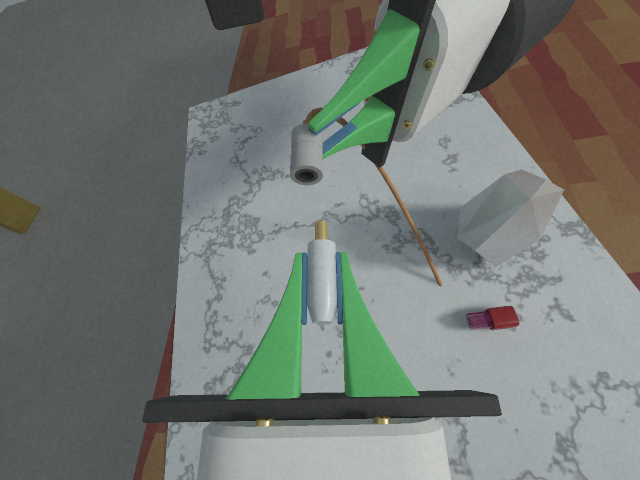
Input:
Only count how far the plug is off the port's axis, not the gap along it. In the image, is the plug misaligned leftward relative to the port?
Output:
No
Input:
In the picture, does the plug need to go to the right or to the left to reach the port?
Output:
It needs to go to the left.
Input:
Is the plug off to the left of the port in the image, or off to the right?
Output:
It's off to the right.
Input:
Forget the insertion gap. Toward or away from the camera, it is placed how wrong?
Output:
Too far away from the camera
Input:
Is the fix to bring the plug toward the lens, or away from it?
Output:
Toward the lens, 11.8 mm.
